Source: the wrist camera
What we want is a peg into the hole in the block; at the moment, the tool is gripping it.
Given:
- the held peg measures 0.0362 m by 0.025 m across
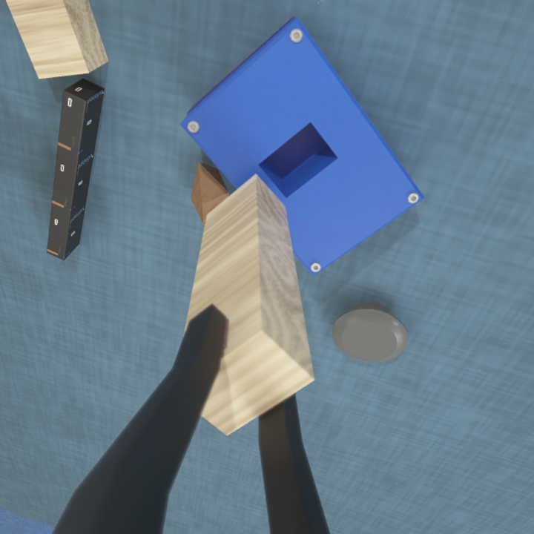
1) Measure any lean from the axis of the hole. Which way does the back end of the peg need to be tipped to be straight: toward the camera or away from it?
The back end needs to be tipped toward the camera.

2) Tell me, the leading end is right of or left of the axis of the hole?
left

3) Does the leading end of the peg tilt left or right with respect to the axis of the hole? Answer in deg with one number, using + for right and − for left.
-1

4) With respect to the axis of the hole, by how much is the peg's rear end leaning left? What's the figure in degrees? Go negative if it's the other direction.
-1

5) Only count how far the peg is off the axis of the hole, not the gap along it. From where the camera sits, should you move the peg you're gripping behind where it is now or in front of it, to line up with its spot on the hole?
In front

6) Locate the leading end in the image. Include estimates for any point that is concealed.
[246, 210]

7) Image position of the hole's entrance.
[298, 161]

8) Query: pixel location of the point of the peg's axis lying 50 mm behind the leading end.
[245, 251]

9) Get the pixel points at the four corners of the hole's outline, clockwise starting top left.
[258, 164], [310, 121], [338, 158], [286, 198]

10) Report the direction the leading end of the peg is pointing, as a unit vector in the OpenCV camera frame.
[-0.02, -0.48, 0.87]

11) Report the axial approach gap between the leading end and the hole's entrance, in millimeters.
9 mm

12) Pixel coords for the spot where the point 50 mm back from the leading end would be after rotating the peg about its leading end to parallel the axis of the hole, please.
[243, 247]

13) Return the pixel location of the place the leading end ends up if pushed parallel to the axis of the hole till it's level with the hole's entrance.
[246, 205]
